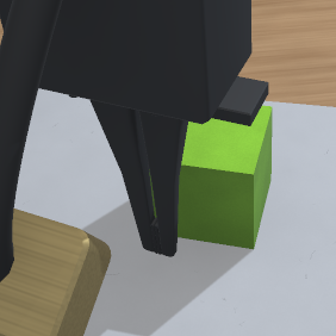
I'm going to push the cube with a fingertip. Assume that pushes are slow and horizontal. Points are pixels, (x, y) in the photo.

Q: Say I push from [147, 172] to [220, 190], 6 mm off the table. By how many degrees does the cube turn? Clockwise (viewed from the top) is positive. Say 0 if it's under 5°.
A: 26
